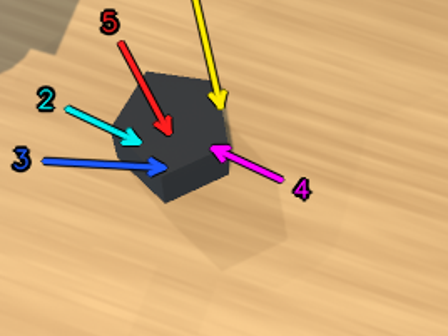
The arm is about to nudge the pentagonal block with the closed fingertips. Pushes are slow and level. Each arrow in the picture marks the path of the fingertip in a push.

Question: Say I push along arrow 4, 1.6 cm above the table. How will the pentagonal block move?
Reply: It slides along with almost no turn.
